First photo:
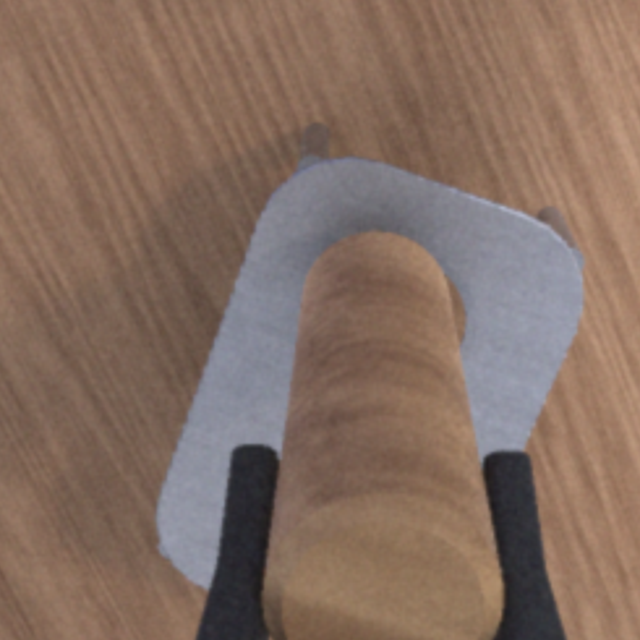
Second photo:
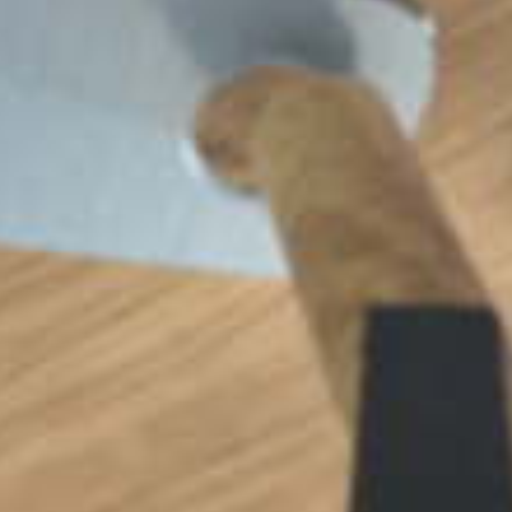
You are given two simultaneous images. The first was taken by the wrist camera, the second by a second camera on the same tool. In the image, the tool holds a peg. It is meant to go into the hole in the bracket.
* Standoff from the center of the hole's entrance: 6.8 mm
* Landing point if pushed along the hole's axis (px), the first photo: (375, 283)
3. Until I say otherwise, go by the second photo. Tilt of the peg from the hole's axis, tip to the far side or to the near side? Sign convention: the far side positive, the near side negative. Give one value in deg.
0
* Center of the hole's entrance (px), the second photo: (266, 132)
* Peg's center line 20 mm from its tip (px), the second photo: (351, 205)
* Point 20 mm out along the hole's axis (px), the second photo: (292, 204)
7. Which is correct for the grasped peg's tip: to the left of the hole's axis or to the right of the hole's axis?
Right
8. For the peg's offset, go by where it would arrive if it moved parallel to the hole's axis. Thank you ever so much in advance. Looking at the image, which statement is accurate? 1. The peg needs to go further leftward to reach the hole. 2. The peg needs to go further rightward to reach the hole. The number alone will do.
1
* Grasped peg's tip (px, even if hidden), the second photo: (320, 131)
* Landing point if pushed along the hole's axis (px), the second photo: (310, 108)
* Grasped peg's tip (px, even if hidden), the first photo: (375, 297)
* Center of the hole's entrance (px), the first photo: (394, 324)
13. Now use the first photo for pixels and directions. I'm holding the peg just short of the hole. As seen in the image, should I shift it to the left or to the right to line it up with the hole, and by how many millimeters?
To the right, 3.0 mm
